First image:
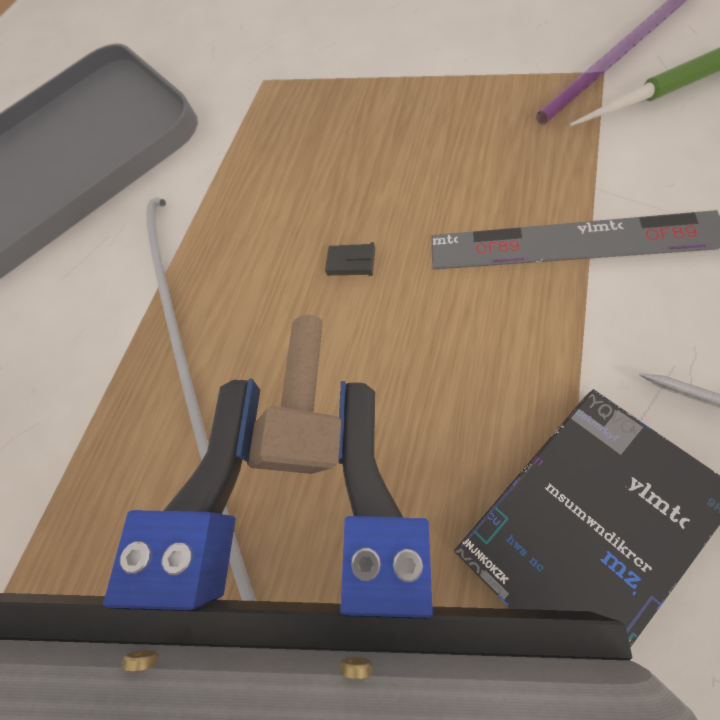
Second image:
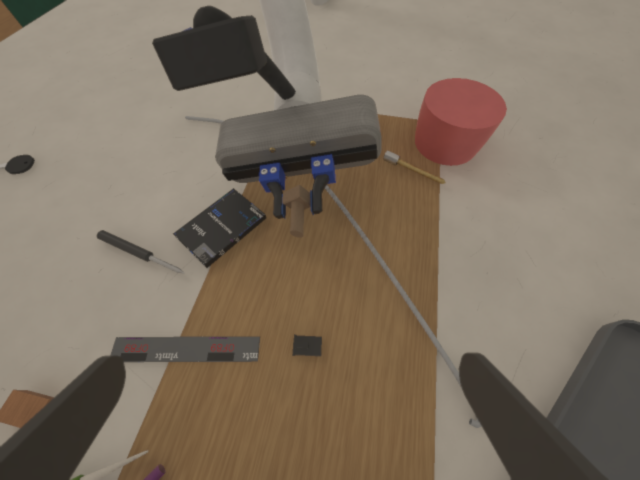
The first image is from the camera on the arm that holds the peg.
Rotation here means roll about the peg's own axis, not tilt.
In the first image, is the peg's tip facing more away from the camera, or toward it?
away
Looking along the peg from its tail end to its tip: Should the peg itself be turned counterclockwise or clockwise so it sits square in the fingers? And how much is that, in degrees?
counterclockwise, 25°
